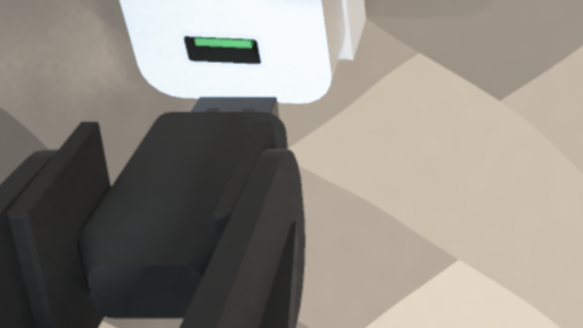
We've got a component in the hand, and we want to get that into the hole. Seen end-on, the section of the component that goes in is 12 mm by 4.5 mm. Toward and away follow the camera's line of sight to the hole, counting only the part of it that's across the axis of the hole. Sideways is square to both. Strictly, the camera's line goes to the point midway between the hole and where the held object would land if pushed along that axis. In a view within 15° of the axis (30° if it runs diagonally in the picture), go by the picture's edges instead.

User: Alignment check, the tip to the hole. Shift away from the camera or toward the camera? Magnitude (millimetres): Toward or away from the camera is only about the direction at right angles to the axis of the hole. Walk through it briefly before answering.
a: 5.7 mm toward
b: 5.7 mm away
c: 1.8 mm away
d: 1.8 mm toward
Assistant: Tip at (239,109), hole at (222,50)
Gap along the axis ≈ 18.1 mm
Pushed straight in, it lands at (268,42)
Its miss has a component of 26.6 px toward the camera
Scale that way ≈ 4.64 px/mm
Offset = 26.6 / 4.64 = 5.7 mm
Final answer: b
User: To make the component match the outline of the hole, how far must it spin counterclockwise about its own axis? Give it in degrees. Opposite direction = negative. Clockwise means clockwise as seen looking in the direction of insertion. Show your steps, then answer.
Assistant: Across its tip, its midline runs from (200,109) to (278,109)
Matched to the hole, that would run from (200,109) to (278,109)
So it's rolled about 0°
Final answer: 0
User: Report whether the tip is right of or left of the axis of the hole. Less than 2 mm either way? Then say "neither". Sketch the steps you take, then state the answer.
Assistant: Tip at (239,109), hole at (222,50)
Gap along the axis ≈ 18.1 mm
Pushed straight in, it lands at (268,42)
Its miss has a component of 38.6 px right
Scale that way ≈ 6.16 px/mm
Offset = 38.6 / 6.16 = 6.3 mm
Final answer: Right
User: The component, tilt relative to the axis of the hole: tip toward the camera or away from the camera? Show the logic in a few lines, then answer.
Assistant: If it were straight, the component would be seen about 42° from end-on
It's seen about 27° from end-on
Its tail end leans 42 - 27 = 15° toward the camera, so its tip points away from the camera
Final answer: Away
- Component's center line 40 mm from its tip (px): (170,246)
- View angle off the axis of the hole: 40 deg
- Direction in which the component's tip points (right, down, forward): [0.00, -0.47, 0.89]
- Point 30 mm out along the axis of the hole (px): (165,167)
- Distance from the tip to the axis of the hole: 8.5 mm
